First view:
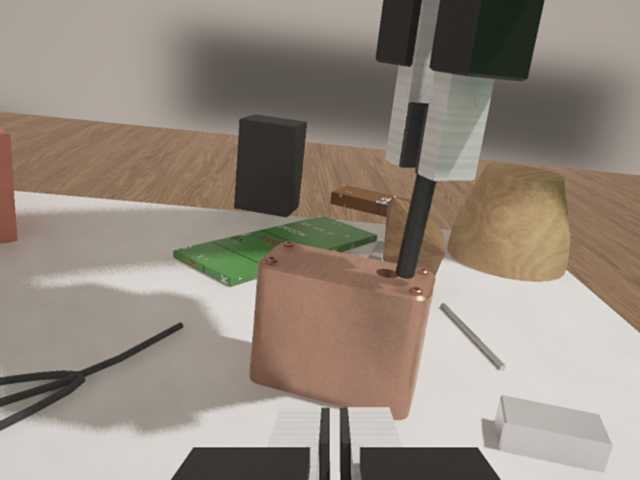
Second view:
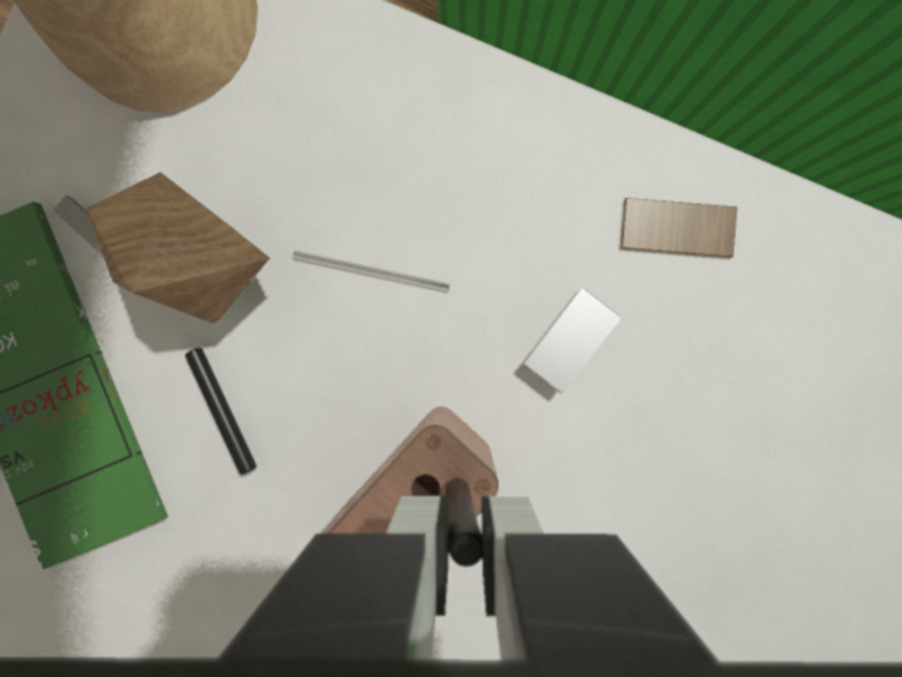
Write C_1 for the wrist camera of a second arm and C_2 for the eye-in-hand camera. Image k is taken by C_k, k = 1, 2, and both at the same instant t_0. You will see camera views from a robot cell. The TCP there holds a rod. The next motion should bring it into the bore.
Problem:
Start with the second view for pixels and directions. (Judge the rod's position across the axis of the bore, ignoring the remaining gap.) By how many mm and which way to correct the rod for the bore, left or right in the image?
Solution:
10.1 mm left
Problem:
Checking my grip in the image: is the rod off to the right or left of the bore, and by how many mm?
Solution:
Right, 10.1 mm
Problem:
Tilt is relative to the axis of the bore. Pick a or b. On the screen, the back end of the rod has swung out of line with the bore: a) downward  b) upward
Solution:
b
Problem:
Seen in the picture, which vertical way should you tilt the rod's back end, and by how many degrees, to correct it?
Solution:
Down, 1.6°
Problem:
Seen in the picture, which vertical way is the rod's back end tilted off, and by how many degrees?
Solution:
Up, 1.6°
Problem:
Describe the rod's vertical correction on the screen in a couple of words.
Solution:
Move it down
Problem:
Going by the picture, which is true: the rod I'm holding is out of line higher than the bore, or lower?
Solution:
higher
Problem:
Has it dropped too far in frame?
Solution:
No
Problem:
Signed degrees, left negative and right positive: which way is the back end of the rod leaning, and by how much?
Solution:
+2.8°
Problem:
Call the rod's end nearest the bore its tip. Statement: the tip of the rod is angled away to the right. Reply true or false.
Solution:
false
